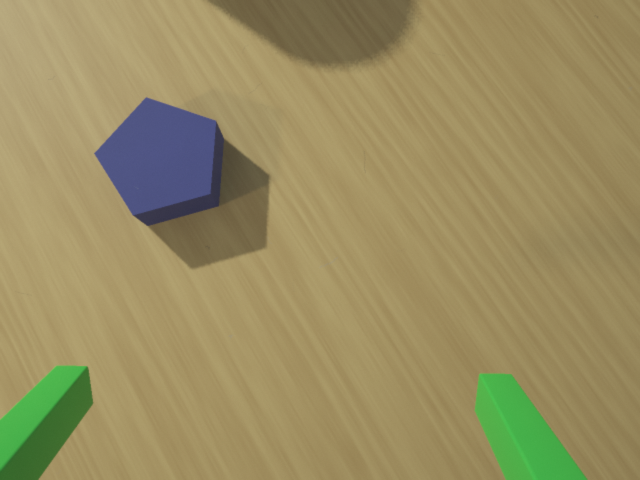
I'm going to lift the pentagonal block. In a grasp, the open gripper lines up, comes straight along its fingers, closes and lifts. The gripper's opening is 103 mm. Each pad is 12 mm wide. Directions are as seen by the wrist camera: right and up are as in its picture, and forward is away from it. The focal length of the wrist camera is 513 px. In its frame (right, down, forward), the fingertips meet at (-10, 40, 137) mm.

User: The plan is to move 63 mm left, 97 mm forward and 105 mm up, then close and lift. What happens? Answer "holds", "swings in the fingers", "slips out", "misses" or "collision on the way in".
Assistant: misses

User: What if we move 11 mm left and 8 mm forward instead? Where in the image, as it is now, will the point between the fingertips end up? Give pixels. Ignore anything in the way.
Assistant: (246, 381)

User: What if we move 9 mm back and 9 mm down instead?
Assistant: (280, 436)

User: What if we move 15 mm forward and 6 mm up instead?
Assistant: (286, 353)

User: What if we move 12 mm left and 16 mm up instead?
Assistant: (238, 327)
